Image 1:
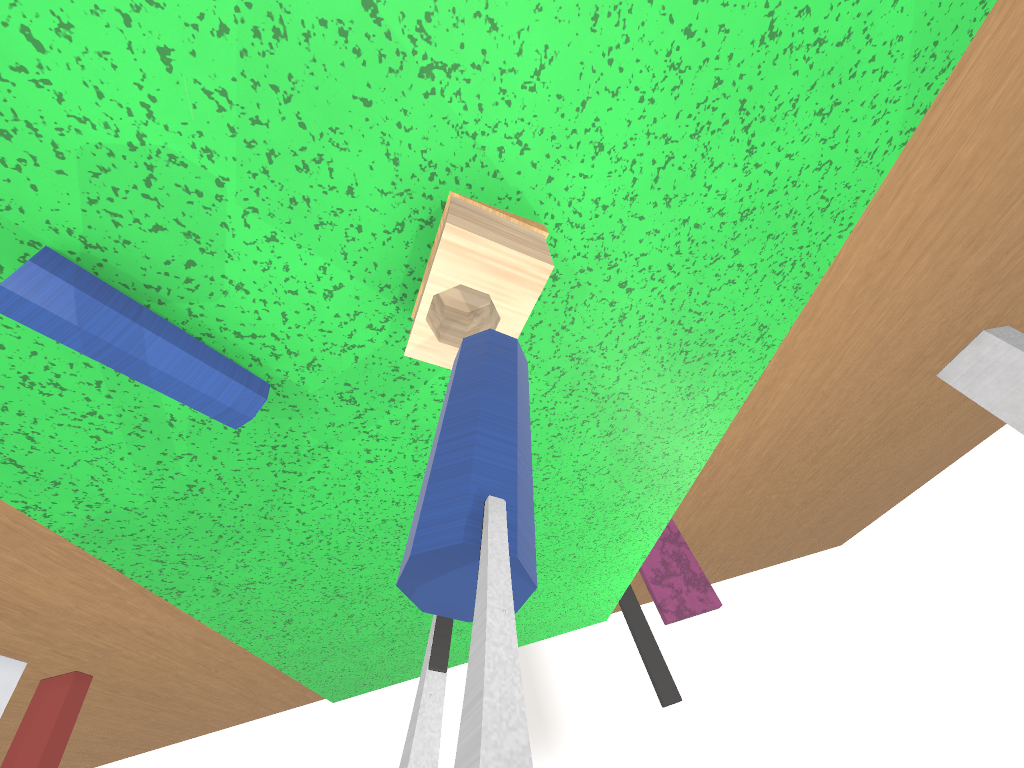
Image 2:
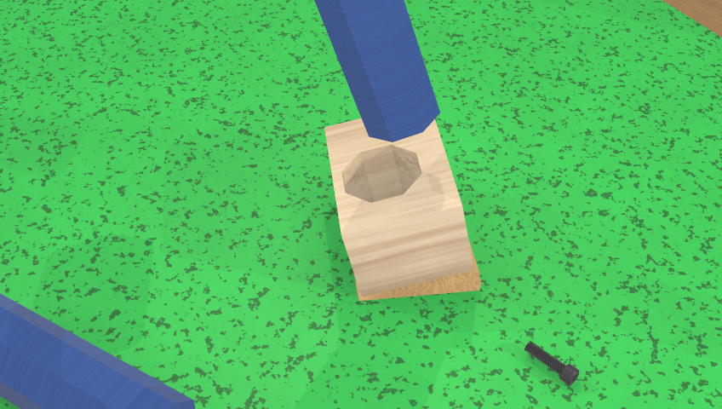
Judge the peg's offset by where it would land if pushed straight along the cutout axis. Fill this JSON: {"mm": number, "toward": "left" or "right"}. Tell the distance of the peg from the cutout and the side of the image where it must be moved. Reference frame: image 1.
{"mm": 16.6, "toward": "left"}
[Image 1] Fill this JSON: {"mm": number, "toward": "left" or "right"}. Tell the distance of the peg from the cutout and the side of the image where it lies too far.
{"mm": 16.6, "toward": "right"}
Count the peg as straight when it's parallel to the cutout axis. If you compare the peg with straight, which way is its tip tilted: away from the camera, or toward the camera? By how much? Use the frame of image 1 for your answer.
Away from the camera, 5 degrees
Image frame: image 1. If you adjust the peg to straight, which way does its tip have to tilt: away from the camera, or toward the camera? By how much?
Toward the camera, 5 degrees
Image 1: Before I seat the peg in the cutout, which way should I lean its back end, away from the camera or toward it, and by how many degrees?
Away from the camera, by 5 degrees.
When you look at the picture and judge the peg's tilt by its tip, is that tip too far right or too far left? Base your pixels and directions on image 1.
The tip is too far right.
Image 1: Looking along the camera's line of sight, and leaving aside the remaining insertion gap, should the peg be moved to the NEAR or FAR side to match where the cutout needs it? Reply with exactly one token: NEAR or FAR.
NEAR
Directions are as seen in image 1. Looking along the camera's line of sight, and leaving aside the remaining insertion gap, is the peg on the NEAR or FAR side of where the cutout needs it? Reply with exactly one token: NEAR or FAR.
FAR
